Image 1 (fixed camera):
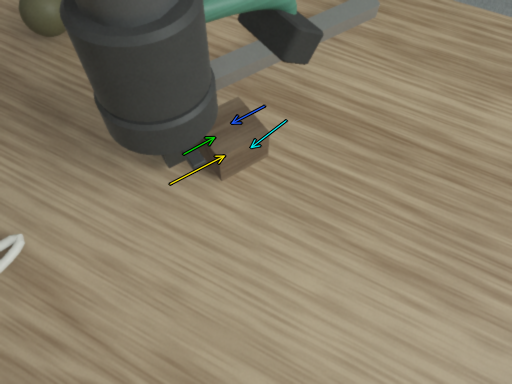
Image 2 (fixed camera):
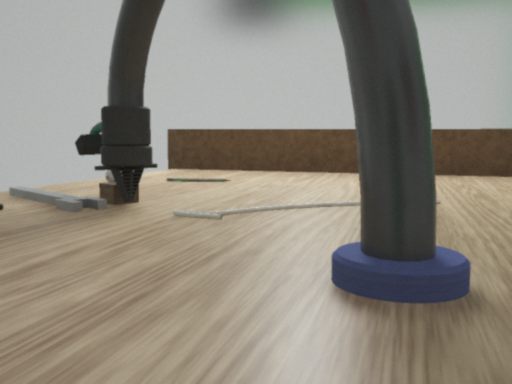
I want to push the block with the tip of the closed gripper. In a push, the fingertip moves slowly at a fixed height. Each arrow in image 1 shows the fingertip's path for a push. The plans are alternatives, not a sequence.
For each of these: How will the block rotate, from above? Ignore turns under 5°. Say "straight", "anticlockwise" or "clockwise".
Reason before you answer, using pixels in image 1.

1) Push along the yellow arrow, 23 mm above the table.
Center of mass: (230, 138)
Path: (170, 184) to (224, 156)
Looking along the push, its line passes 17 mm right of the center of mass.
Pushing on the right turns it counterclockwise.
Answer: anticlockwise

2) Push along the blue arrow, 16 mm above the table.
Center of mass: (230, 138)
Path: (264, 106) to (232, 123)
Looking along the push, its line passes 11 mm right of the center of mass.
Pushing on the right turns it counterclockwise.
Answer: anticlockwise
